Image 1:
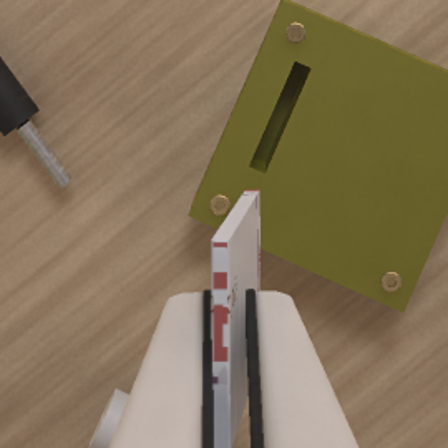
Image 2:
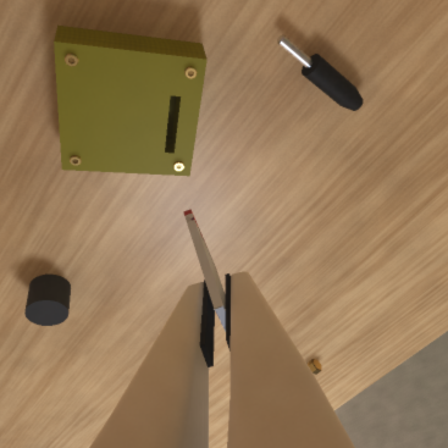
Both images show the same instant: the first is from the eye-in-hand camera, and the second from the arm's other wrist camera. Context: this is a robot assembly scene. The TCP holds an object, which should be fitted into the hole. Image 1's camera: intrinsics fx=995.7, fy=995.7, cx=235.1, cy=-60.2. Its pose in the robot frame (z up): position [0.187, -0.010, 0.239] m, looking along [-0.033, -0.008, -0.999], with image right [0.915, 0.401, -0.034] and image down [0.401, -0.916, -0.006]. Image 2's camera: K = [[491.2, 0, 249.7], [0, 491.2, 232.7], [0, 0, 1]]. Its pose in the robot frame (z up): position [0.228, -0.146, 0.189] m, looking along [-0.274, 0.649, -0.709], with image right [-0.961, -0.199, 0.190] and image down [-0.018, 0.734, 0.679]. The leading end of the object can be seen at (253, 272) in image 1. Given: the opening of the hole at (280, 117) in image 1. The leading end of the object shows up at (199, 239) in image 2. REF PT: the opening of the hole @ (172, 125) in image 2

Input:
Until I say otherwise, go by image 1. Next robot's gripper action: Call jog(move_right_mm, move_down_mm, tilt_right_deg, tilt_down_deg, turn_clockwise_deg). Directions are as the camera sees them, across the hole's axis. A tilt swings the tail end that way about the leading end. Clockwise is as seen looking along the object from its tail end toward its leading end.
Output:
jog(4.7, -9.5, 6, 3, 24)
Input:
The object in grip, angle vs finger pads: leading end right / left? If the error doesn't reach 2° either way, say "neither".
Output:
Right
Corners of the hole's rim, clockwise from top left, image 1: (294, 60), (311, 68), (265, 173), (248, 166)
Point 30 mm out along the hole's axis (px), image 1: (281, 143)
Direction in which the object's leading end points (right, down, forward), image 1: [0.14, 0.06, 0.99]
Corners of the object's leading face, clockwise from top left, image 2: (183, 211), (190, 208), (214, 263), (207, 266)
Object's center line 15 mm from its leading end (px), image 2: (213, 279)
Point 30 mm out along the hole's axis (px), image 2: (178, 169)
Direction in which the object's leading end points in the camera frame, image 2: [-0.30, -0.68, 0.66]
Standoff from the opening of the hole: 77 mm
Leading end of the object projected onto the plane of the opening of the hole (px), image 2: (176, 101)
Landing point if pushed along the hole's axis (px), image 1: (258, 159)
